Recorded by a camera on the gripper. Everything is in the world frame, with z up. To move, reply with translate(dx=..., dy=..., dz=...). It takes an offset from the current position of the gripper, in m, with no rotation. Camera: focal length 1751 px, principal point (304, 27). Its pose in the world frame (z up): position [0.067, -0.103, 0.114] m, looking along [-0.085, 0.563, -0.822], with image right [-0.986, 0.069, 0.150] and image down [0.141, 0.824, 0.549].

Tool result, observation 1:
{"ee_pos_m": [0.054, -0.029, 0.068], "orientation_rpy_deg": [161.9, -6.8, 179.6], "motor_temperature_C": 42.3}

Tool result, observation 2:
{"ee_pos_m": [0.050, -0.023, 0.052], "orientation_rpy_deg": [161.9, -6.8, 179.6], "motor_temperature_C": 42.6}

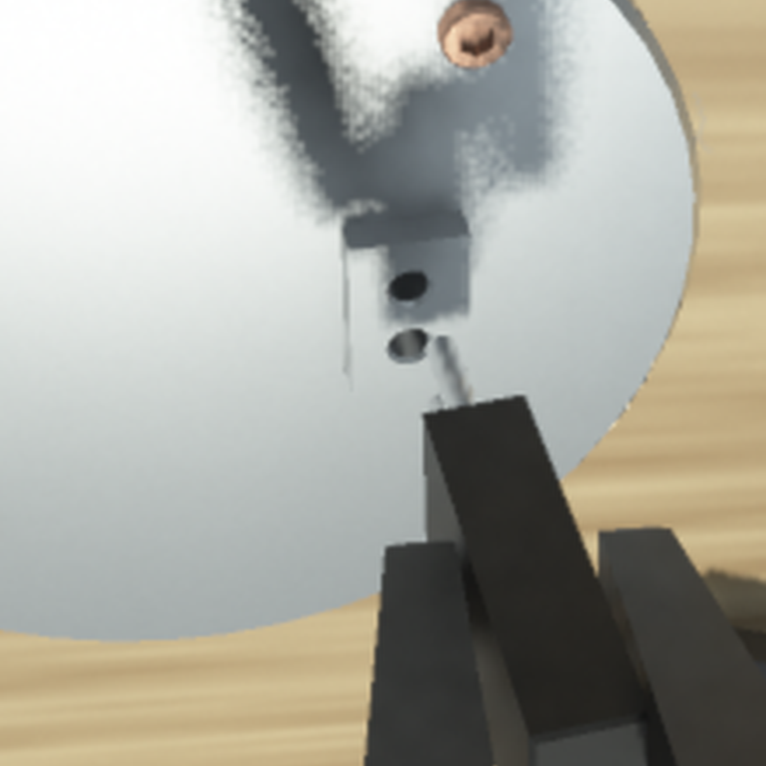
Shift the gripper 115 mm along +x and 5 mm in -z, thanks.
translate(dx=0.115, dy=0.000, dz=-0.005)
